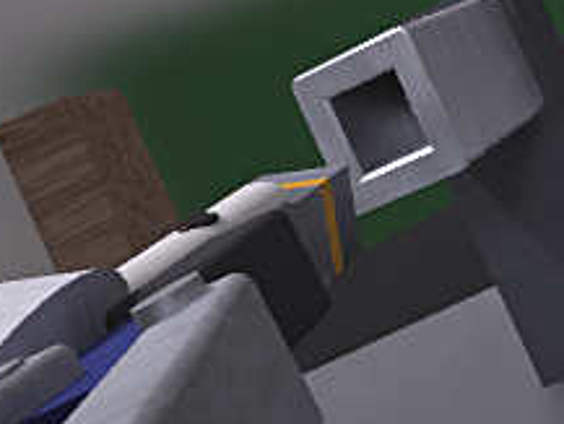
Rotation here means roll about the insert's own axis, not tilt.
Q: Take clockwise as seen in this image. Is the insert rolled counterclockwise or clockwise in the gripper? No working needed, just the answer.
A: Clockwise
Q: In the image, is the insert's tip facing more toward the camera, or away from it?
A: Away
